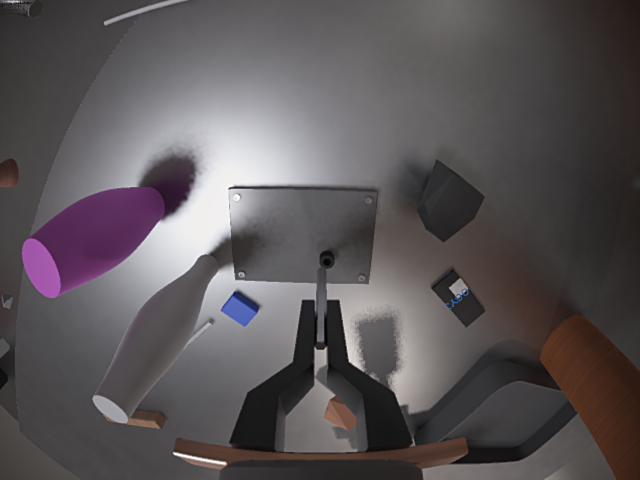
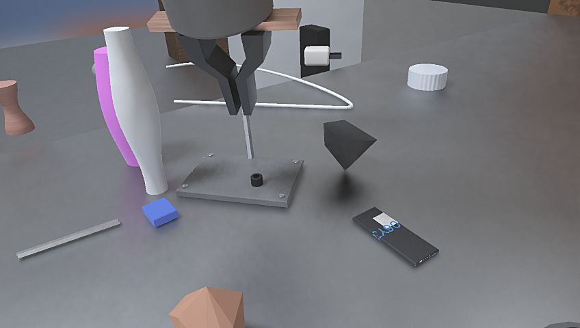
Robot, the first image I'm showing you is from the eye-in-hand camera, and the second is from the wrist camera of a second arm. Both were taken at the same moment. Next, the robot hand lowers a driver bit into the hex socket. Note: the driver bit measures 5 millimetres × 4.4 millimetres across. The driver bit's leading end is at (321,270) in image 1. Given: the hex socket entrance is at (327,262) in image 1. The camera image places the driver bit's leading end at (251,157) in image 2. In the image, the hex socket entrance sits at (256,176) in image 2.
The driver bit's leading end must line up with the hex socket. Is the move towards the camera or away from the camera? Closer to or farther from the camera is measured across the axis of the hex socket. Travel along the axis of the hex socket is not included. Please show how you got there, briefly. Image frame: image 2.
Image 2: tip at (251,157), hex socket at (256,176)
Image 1: tip at (321,270), hex socket at (327,262)
Let g be the gap along the axis, d the offset away from image 2's camera, and s the offset to the right in image 2
s ≈ -2.5 mm
In image 2 it looks 14.0 mm out along the axis: 0.85 g + 0.53 d = 14.0
In image 1 it looks 4.2 mm out along the axis: 0.42 g - 0.88 d - 0.23 s = 4.2
Solving: g = 14.7 mm, d = 2.9 mm
Answer: towards
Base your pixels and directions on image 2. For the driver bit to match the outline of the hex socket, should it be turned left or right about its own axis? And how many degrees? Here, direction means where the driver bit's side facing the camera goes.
Can't tell exactly from this view: probably between 8° left and 22° right. A closer look or another angle would help.
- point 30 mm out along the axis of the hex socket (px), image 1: (328,287)
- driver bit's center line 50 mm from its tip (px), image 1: (320,327)
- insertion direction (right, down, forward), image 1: [-0.01, -0.35, 0.94]
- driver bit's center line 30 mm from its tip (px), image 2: (246,120)
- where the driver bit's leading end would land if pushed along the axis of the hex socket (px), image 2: (252,174)
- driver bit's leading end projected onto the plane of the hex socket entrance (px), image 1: (321,259)
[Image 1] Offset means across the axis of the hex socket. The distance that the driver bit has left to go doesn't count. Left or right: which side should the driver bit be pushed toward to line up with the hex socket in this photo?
right
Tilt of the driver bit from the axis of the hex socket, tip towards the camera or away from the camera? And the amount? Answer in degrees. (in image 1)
0°
